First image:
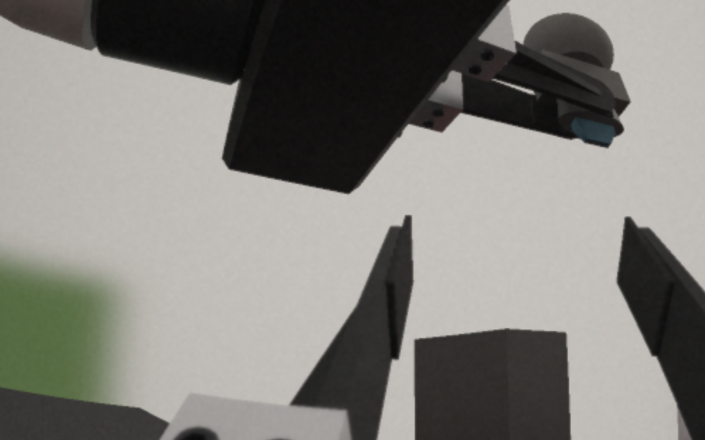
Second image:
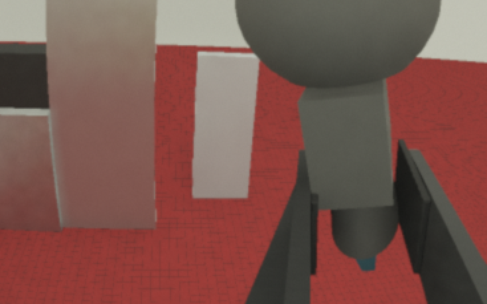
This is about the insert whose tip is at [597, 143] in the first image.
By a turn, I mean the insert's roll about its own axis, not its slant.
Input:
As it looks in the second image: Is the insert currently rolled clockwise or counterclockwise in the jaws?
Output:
clockwise

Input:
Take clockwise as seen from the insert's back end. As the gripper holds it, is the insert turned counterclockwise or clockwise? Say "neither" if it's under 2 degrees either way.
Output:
clockwise
